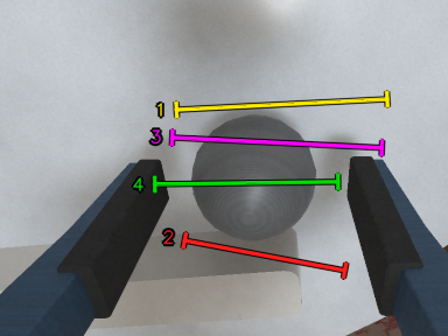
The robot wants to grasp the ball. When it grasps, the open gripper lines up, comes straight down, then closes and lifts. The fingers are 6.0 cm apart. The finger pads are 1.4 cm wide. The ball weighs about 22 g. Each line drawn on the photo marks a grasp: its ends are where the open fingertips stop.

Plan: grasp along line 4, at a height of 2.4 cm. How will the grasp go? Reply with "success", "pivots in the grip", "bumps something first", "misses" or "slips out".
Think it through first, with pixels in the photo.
Open fingertips: [154, 184] and [338, 181]
Way in: clear.
The fingers overlap it by 1.7 cm from their tips.
Width at the pads: 3.8 cm
Once gripped, the pads press on it about 10° from head-on.
Weight: about 22 g
Center of mass: [255, 175], 0.0 cm horizontally from the middle of where it's gripped
The pads can hold that.
Answer: success
